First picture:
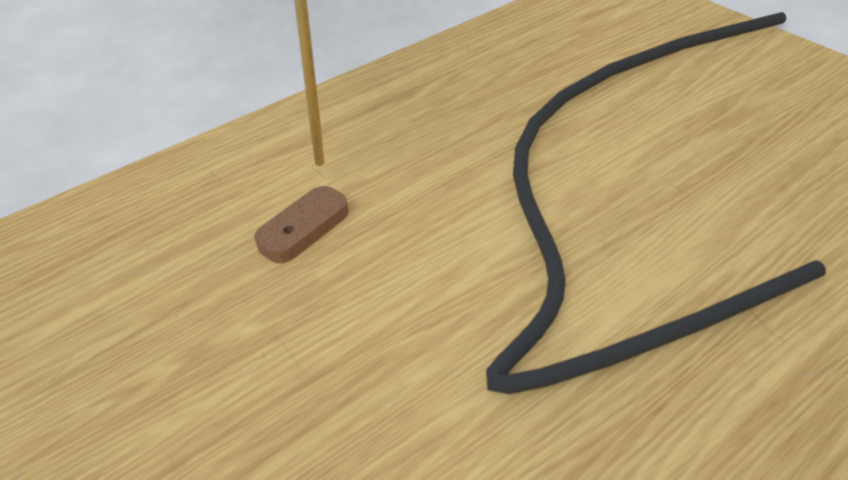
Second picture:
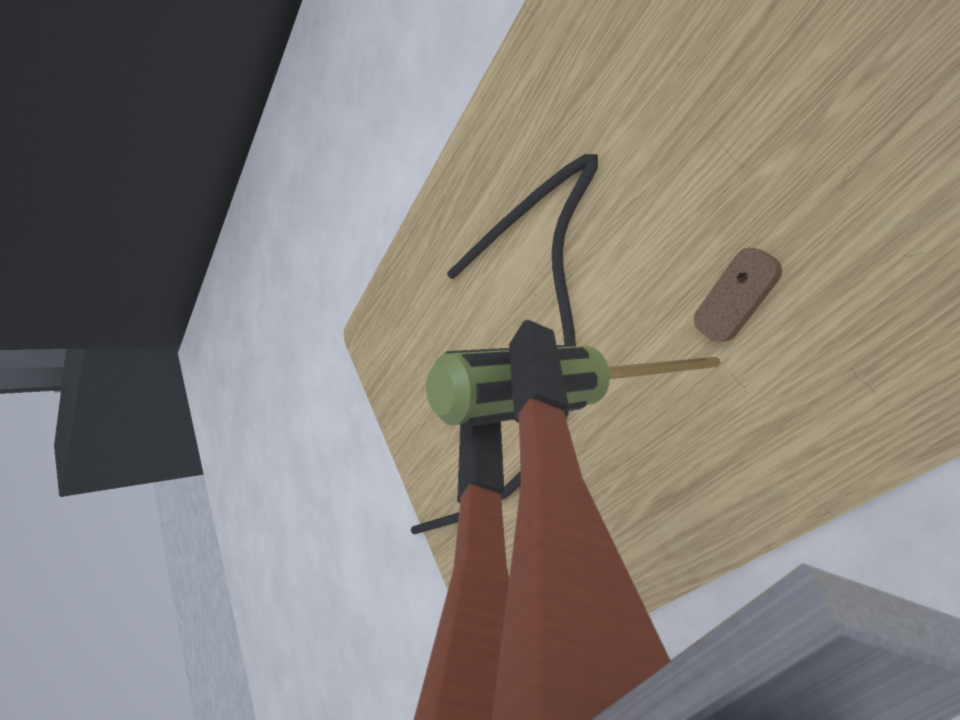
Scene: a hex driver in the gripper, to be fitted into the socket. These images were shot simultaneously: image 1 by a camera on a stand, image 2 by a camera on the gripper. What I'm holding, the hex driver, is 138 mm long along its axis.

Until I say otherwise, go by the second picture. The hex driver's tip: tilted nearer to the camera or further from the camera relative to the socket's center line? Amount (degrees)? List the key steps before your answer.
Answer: If it were straight, the hex driver would be seen about 26° from end-on
It's seen about 30° from end-on
Its tail end leans 30 - 26 = 4° further from the camera, so its tip points nearer to the camera
So: nearer, 4 degrees
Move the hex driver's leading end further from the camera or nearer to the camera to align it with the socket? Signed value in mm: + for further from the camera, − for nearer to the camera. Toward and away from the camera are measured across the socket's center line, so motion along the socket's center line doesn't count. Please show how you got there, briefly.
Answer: The second picture: tip at (716, 361), socket at (742, 277)
The first picture: tip at (319, 163), socket at (288, 229)
Let g be the gap along the axis, d the offset away from the second picture's camera, and s the offset downward in the second picture
s ≈ 34.9 mm
In the second picture it looks 2.4 mm out along the axis: 0.41 g + 0.9 d - 0.15 s = 2.4
In the first picture it looks 23.8 mm out along the axis: 0.74 g - 0.27 d + 0.62 s = 23.8
Solving: g = 5.2 mm, d = 6.1 mm
So: -6.1
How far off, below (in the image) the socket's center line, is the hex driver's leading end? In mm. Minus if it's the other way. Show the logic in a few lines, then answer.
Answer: Tip at (716, 361), socket at (742, 277)
Gap along the axis ≈ 5.2 mm
Pushed straight in, it lands at (722, 361)
Its miss has a component of 84.2 px toward the bottom of the picture
Scale that way ≈ 2.41 px/mm
Offset = 84.2 / 2.41 = 34.9 mm
So: 34.9
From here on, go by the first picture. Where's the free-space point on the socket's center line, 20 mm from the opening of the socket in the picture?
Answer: (278, 191)
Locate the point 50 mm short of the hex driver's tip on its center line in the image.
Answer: (307, 55)
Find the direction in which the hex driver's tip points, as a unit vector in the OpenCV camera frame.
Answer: [-0.01, 0.72, 0.70]
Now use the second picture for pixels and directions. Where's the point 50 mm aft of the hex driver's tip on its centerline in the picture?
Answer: (642, 369)
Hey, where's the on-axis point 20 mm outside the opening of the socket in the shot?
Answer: (719, 274)
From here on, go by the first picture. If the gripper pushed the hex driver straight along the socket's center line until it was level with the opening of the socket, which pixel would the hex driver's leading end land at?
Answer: (321, 173)
